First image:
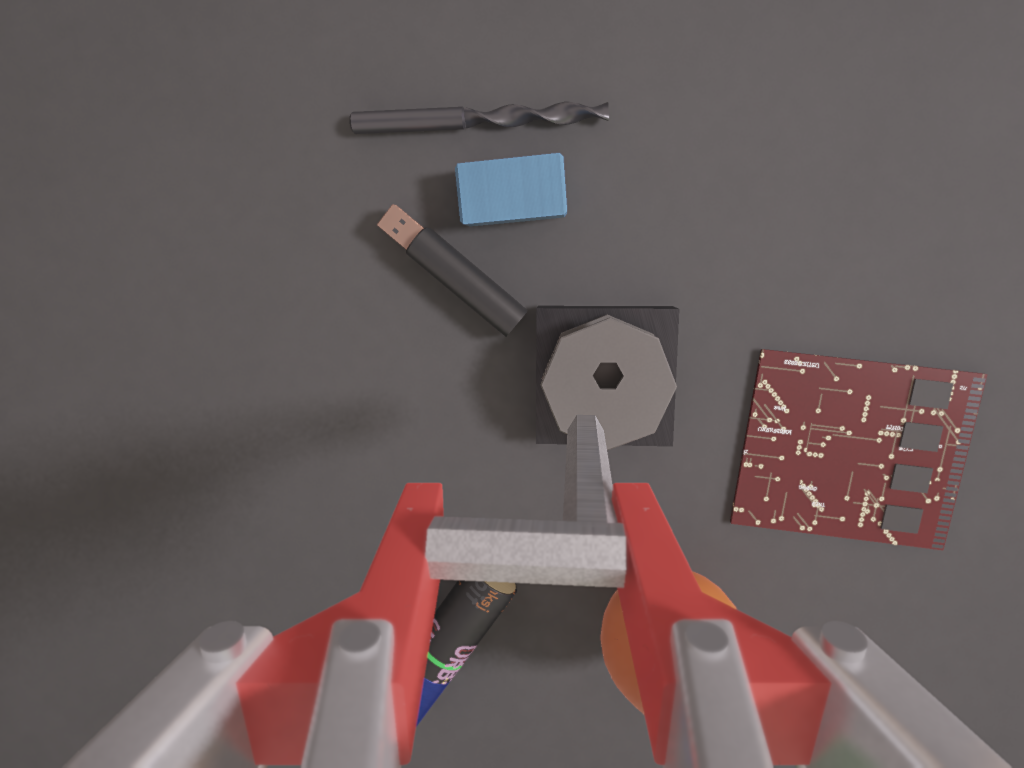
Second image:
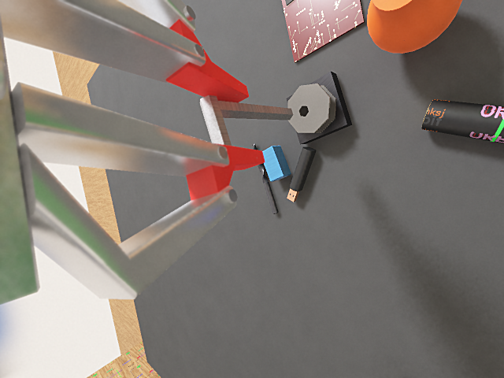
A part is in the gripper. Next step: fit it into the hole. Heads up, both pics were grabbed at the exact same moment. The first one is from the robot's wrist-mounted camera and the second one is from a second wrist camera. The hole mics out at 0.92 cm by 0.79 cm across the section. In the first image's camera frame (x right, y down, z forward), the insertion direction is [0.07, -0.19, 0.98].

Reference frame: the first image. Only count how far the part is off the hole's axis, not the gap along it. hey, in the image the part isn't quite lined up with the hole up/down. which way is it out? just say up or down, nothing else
down

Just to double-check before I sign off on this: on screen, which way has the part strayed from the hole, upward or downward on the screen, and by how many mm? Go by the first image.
Downward, 7 mm

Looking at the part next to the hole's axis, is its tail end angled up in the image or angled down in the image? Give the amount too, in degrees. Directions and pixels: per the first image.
0°

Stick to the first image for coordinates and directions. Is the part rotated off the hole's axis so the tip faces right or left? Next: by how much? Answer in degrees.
Right, 1°

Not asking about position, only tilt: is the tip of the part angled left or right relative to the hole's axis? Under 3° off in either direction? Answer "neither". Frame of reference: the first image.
neither
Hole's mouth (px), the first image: x=608, y=376
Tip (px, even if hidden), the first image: x=585, y=429
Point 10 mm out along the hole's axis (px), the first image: x=610, y=382
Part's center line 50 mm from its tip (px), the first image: x=589, y=511
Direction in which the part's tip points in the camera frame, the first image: [0.09, -0.19, 0.98]
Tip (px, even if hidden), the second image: x=288, y=114
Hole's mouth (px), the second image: x=303, y=111
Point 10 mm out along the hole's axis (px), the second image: x=297, y=110
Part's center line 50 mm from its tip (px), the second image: x=234, y=110
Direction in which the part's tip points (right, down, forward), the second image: [0.66, -0.19, 0.73]
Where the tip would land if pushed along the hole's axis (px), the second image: x=313, y=116
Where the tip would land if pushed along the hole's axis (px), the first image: x=581, y=397
